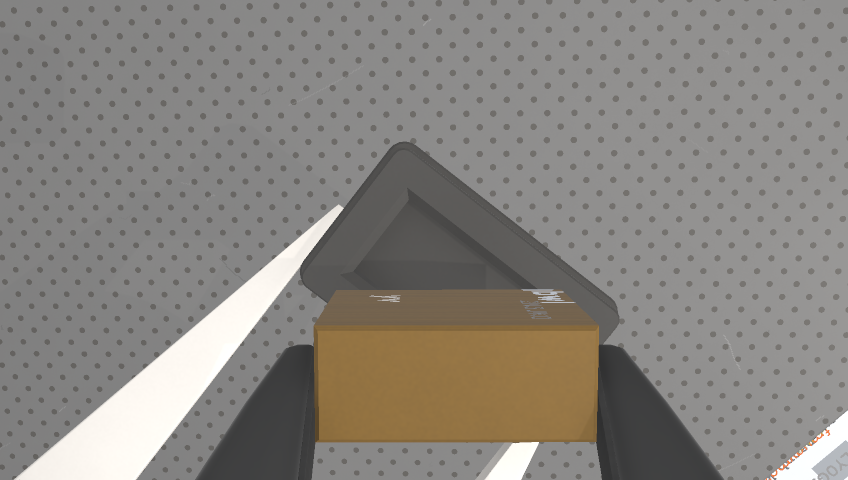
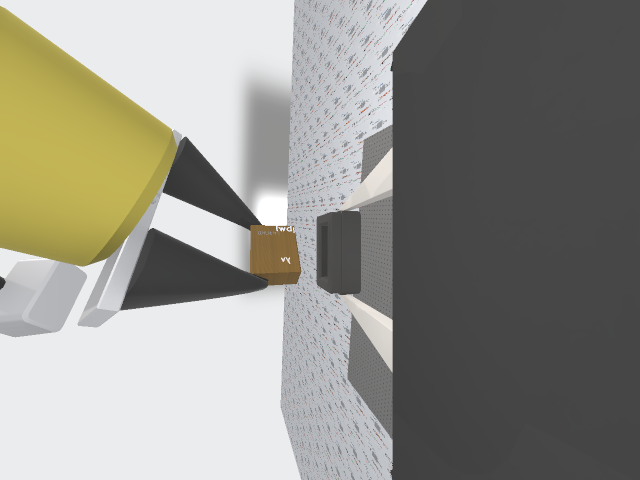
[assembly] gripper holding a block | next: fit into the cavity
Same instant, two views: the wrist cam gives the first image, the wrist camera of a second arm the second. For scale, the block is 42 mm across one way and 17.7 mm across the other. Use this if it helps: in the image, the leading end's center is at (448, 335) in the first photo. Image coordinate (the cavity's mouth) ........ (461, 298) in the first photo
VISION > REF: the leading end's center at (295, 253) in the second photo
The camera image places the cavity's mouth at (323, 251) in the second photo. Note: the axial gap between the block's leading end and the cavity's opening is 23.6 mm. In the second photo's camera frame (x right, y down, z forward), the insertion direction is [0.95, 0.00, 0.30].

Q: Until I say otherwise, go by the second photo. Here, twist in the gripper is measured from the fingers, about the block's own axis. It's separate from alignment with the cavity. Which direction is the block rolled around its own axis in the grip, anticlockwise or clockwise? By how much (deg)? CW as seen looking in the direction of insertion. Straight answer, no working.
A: 0.0°
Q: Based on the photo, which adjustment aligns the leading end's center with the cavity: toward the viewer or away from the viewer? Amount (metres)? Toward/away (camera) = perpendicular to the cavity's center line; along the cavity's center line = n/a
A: 0.004 m away
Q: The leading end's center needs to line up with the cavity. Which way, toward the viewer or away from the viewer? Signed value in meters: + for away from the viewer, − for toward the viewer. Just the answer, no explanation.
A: 0.004
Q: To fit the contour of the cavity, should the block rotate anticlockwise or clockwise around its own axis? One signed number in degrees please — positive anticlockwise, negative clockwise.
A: -37.9
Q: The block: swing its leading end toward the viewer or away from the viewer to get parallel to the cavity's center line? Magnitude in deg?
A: 0.3° away
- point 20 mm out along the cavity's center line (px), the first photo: (465, 317)
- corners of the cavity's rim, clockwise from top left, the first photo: (408, 200), (568, 324), (512, 394), (352, 272)
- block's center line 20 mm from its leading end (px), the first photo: (452, 362)
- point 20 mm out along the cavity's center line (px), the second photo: (299, 252)
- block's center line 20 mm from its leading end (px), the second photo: (269, 254)
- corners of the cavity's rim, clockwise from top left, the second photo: (319, 225), (327, 224), (327, 280), (319, 276)
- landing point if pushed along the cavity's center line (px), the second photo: (324, 253)
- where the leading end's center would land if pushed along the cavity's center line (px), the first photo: (445, 311)
